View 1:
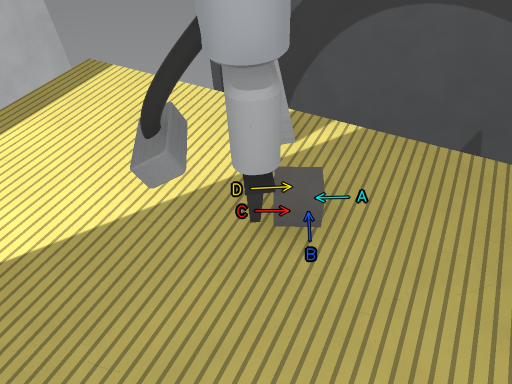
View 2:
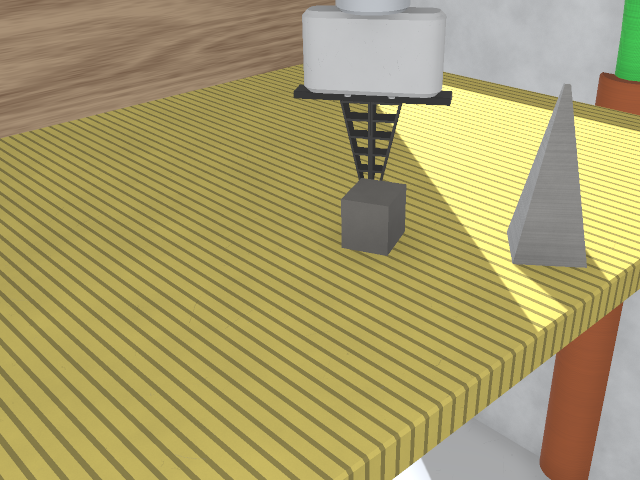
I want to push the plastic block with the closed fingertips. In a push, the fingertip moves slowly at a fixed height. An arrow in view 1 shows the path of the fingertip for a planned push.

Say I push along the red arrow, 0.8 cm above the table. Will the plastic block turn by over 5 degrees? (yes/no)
yes
